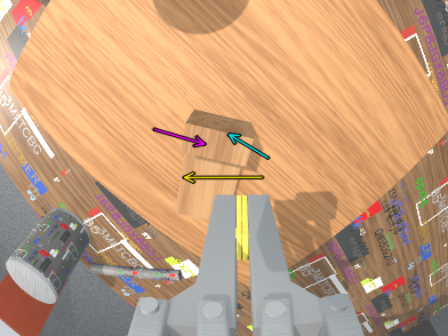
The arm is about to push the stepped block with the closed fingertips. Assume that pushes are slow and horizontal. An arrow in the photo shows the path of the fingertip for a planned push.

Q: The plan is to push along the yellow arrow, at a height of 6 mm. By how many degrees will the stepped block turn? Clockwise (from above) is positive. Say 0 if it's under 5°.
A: 52
